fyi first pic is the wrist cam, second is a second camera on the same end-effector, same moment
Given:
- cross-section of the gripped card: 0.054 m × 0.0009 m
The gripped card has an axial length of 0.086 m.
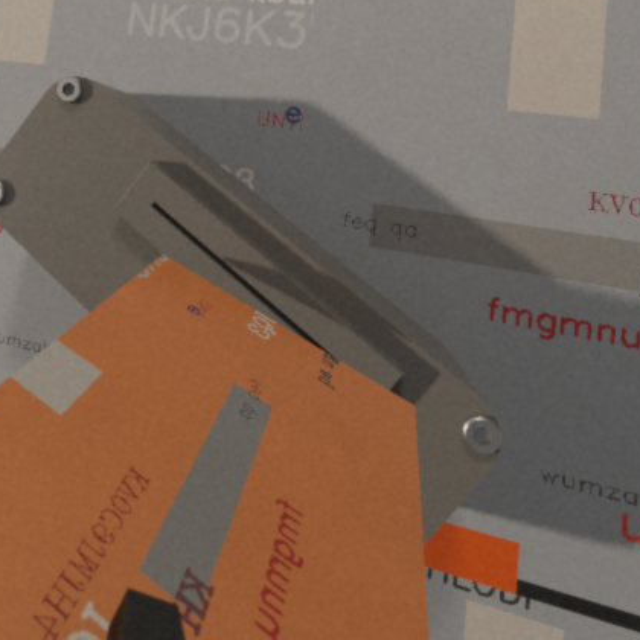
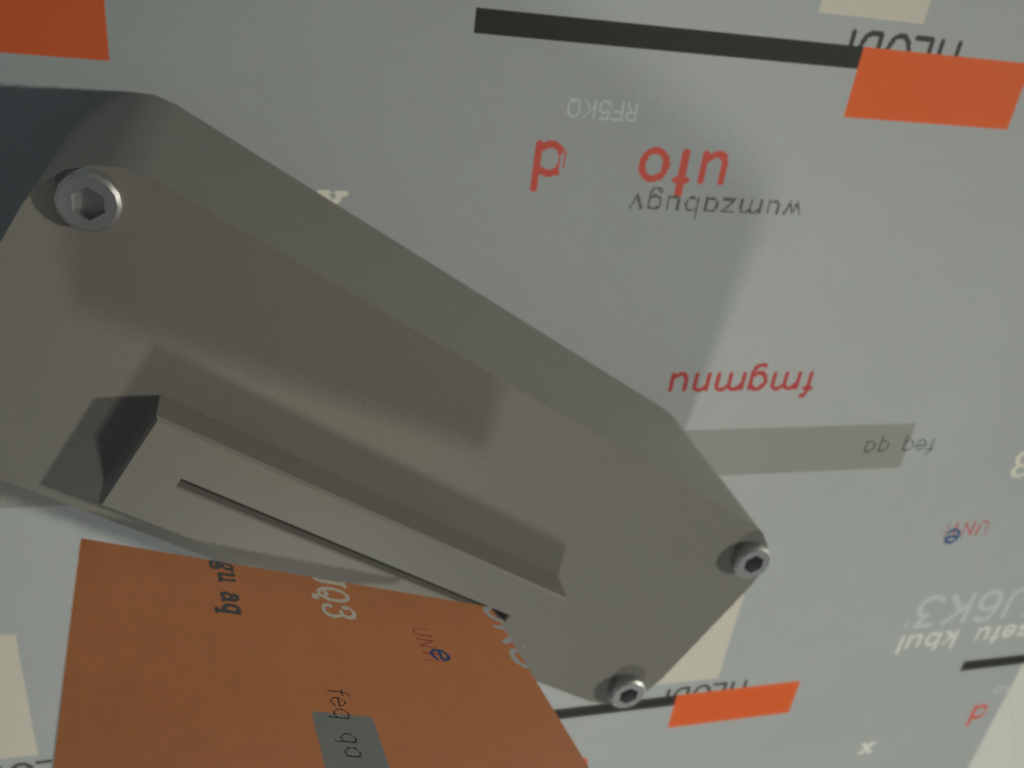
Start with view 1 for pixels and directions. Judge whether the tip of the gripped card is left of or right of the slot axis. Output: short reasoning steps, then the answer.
Tip at (278, 325), slot at (246, 285)
Gap along the axis ≈ 9.0 mm
Pushed straight in, it lands at (280, 314)
Its miss has a component of 33.3 px right
Scale that way ≈ 4.73 px/mm
Offset = 33.3 / 4.73 = 7.0 mm
Answer: right
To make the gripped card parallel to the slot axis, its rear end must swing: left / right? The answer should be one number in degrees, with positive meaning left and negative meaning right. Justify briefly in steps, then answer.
Tip at (278, 325)
50 mm back along its center line: (205, 486)
If it were straight, that would be at (254, 433)
The difference has a component of 52.0 px left
At about 8.38 px/mm, that's 52.0 / 8.38 = 6.2 mm
Its rear end leans asin(6.2 / 50) = 7° that way, so its tip points right
Answer: -7
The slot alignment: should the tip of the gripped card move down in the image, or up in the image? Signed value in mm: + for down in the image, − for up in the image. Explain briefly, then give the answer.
Tip at (278, 325), slot at (246, 285)
Gap along the axis ≈ 9.0 mm
Pushed straight in, it lands at (280, 314)
Its miss has a component of 27.3 px down in the image
Scale that way ≈ 4.8 px/mm
Offset = 27.3 / 4.8 = 5.7 mm
Answer: -5.7
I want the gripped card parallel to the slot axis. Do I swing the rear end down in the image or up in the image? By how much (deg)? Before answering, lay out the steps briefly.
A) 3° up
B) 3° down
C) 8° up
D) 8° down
Tip at (278, 325)
50 mm back along its center line: (205, 486)
If it were straight, that would be at (254, 433)
The difference has a component of 63.9 px down in the image
At about 8.84 px/mm, that's 63.9 / 8.84 = 7.2 mm
Its rear end leans asin(7.2 / 50) = 8° that way, so its tip points up in the image
Answer: C
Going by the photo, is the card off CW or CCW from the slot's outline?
It's off 12° CCW.
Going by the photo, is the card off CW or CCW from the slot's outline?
It's off 12° CCW.
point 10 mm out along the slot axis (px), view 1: (241, 295)
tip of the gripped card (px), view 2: (306, 578)
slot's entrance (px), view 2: (358, 557)
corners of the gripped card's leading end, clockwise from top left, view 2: (94, 539), (481, 604), (479, 610), (92, 546)
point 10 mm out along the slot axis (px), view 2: (366, 606)
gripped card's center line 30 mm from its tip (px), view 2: (354, 736)
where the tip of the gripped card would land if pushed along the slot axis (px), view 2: (302, 534)
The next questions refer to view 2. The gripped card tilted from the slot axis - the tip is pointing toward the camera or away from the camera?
away
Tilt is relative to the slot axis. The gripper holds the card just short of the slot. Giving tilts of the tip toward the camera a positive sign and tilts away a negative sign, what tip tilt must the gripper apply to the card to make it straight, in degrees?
+9°
